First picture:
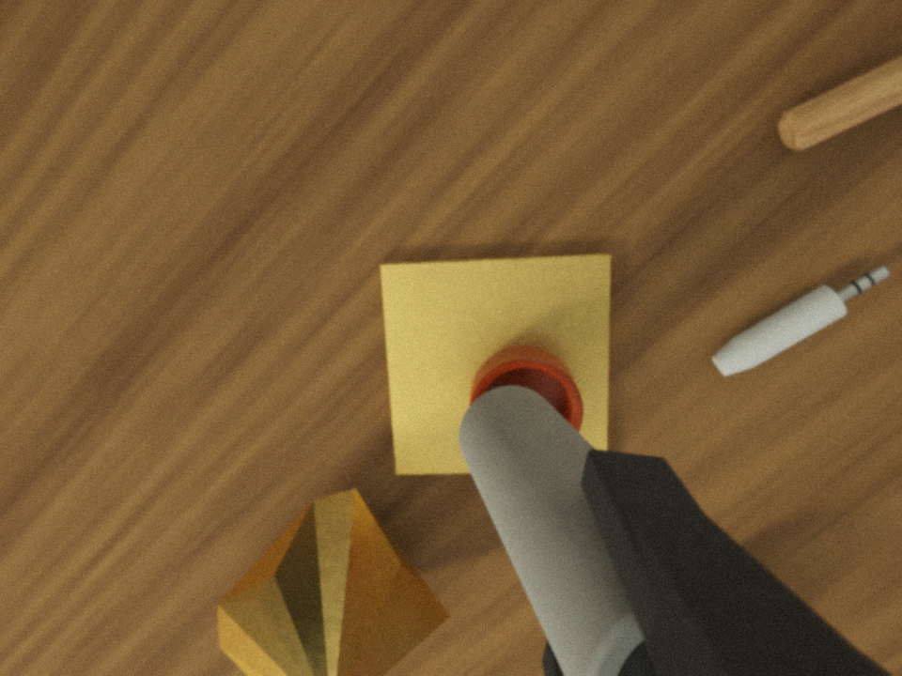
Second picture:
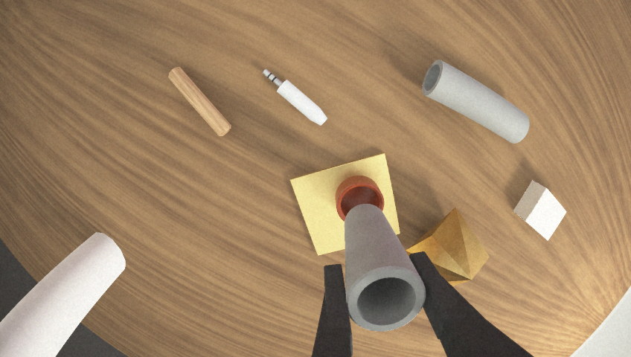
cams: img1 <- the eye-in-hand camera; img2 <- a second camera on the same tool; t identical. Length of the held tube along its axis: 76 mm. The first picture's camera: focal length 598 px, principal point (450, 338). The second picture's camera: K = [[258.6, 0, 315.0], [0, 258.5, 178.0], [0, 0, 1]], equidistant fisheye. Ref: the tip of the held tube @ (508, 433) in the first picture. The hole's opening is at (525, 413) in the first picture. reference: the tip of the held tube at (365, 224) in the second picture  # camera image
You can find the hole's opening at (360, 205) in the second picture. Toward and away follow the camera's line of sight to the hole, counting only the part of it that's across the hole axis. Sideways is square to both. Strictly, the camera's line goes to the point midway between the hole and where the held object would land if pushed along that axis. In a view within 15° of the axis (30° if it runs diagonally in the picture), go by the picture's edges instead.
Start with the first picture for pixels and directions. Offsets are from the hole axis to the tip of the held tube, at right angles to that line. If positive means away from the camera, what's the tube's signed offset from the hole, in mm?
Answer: -1 mm
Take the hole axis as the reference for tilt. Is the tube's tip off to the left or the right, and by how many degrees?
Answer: The left, 13°
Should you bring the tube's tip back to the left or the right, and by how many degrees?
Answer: The right, 13°
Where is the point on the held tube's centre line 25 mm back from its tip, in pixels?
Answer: (541, 481)
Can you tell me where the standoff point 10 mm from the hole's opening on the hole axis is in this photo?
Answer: (528, 428)
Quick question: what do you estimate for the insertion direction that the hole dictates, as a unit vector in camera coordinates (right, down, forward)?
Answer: [0.06, -0.24, 0.97]
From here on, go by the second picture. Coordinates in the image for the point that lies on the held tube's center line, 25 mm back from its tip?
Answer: (369, 240)
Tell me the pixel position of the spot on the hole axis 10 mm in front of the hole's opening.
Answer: (363, 213)
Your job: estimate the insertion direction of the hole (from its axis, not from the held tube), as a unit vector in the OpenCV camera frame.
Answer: [0.02, -0.34, 0.94]
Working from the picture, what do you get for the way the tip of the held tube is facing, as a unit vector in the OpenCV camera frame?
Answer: [0.10, -0.13, 0.99]
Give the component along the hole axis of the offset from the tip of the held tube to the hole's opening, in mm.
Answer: 14
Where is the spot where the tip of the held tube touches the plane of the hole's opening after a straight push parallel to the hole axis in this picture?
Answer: (361, 212)
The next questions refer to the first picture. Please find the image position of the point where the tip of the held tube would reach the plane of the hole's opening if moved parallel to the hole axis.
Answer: (506, 412)
